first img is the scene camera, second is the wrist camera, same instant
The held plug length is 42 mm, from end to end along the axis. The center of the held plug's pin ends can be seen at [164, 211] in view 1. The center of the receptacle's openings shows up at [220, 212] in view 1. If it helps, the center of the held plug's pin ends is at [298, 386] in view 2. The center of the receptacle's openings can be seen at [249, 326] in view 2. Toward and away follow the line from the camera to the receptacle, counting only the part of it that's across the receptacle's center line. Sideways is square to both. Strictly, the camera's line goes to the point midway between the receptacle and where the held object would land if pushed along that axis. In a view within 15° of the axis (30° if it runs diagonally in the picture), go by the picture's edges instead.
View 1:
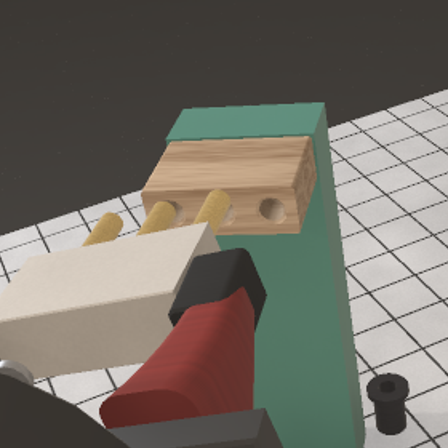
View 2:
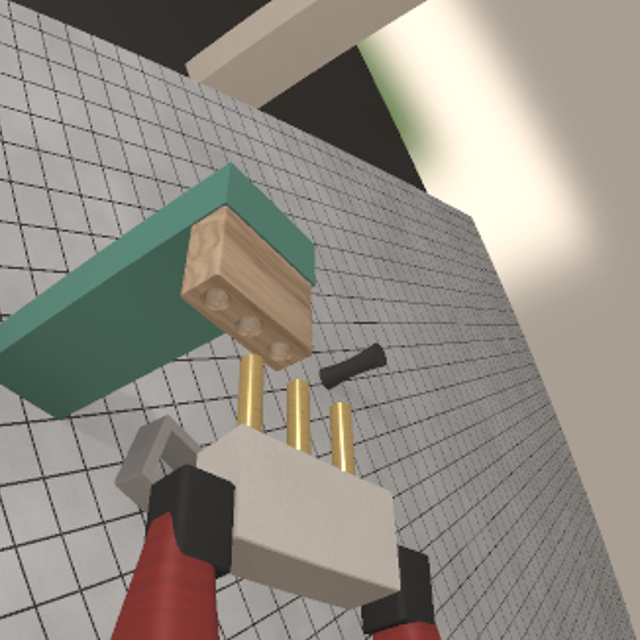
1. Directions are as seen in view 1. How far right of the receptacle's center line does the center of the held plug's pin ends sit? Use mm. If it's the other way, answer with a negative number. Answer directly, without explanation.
-10.7

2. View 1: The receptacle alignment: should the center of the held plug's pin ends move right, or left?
right

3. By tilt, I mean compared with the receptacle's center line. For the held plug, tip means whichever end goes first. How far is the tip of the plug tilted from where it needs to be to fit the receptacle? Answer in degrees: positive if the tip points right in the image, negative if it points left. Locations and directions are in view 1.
+2°

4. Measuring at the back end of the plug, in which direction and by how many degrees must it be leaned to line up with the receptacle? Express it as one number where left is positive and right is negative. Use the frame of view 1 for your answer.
-2°

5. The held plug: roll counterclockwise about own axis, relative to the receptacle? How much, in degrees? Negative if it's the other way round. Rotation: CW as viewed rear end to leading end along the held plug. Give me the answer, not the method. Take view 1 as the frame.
+11

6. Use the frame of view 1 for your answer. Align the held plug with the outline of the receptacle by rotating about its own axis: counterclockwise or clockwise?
clockwise

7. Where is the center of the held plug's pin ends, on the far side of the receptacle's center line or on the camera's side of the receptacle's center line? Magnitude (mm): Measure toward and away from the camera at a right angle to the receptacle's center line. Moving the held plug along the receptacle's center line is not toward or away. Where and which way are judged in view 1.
camera's side, 12.6 mm

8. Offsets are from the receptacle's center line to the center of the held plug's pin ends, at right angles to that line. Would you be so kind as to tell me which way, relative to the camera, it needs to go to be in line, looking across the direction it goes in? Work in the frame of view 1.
Away from the camera
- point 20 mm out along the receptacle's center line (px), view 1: [198, 261]
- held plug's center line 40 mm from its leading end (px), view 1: [93, 332]
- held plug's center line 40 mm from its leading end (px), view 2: [300, 568]
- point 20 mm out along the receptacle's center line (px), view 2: [245, 394]
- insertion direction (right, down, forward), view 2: [0.00, -0.72, 0.69]
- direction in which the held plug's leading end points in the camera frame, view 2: [-0.01, -0.70, 0.71]
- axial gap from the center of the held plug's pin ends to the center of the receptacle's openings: 26.2 mm
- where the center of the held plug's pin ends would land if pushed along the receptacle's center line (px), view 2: [297, 293]
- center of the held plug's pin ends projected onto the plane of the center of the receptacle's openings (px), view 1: [197, 148]
